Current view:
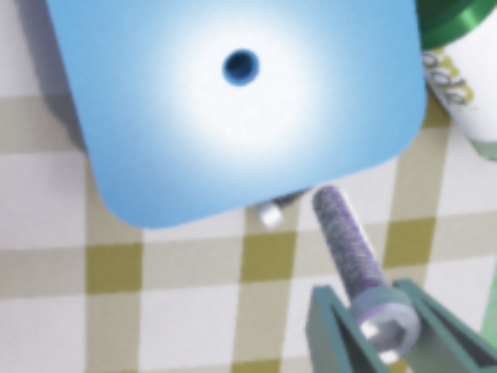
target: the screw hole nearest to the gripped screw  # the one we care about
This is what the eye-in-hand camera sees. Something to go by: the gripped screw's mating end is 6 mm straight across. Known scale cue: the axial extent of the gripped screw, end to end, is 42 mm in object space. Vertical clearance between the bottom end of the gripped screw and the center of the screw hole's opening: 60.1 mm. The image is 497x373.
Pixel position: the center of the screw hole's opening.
(241, 67)
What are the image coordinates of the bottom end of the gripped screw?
(328, 200)
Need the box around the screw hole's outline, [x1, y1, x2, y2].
[226, 53, 255, 81]
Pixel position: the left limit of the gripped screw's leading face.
(311, 199)
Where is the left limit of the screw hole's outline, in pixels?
(226, 67)
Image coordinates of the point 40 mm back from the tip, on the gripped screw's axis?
(384, 330)
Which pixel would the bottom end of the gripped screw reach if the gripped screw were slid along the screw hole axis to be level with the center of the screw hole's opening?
(238, 80)
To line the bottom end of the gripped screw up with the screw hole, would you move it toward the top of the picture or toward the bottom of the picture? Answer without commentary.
Up
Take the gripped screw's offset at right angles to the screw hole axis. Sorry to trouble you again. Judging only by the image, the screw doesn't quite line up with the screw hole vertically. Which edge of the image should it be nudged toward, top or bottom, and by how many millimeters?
Top, 3 mm
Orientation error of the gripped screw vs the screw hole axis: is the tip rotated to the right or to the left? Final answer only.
Right
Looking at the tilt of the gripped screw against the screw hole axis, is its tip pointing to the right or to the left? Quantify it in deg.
Right, 9°
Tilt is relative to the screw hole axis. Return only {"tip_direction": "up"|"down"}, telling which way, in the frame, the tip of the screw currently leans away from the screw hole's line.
{"tip_direction": "down"}
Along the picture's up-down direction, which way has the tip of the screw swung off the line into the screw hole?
Downward
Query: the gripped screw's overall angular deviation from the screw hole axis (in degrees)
9°
